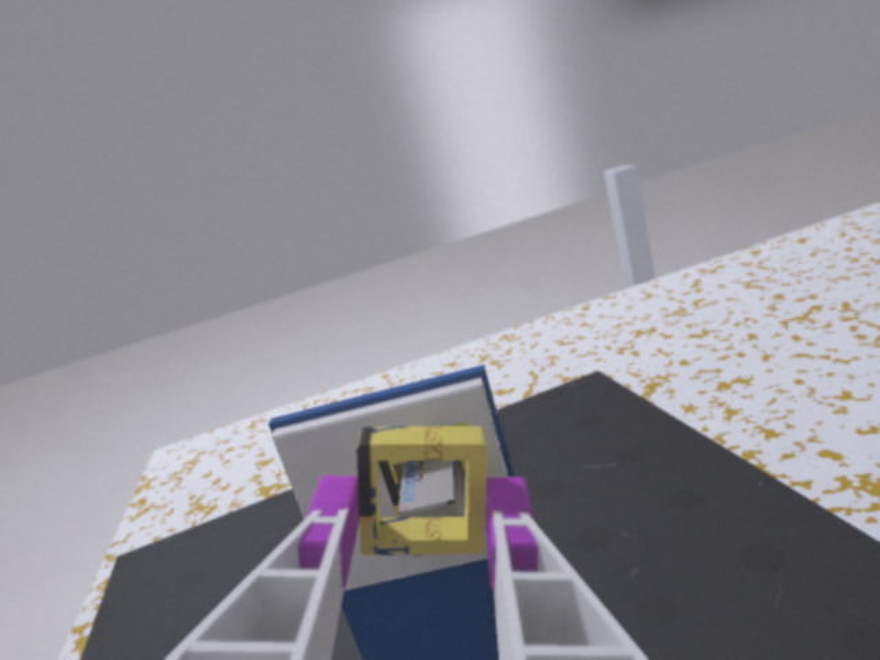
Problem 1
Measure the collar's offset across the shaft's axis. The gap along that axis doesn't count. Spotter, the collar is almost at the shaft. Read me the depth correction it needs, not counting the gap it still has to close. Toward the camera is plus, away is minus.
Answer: -25 mm
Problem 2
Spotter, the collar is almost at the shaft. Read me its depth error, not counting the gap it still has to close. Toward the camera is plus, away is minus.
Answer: +25 mm
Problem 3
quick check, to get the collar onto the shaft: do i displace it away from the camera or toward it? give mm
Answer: away from the camera, 25 mm
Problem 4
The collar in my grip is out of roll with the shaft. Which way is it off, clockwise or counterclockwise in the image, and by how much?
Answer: Clockwise, by 16°.
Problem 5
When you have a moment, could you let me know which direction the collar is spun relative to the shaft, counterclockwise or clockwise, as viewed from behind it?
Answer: Clockwise
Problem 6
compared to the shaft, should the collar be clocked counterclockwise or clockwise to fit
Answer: counterclockwise
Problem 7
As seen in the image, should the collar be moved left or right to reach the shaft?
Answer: Right
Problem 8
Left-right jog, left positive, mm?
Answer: -3 mm
